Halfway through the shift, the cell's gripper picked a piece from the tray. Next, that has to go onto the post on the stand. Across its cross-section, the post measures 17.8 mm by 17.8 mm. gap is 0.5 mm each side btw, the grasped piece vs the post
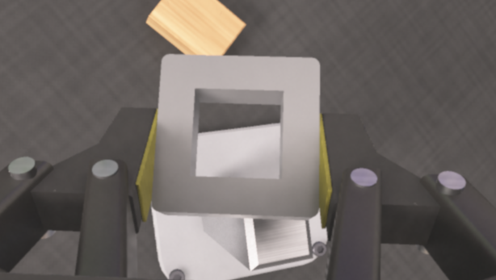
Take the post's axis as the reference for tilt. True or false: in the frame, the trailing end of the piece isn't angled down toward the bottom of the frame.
True
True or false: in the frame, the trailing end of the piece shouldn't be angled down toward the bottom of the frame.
False
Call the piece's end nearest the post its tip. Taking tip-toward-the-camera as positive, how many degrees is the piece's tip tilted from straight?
-20 degrees
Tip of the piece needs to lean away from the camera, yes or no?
No
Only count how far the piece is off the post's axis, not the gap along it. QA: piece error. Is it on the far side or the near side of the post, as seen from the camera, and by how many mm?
Near side, 21.5 mm
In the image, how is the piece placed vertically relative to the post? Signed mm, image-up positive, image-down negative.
+17.7 mm
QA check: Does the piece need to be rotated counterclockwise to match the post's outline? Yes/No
Yes
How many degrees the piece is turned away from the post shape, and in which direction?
11° clockwise
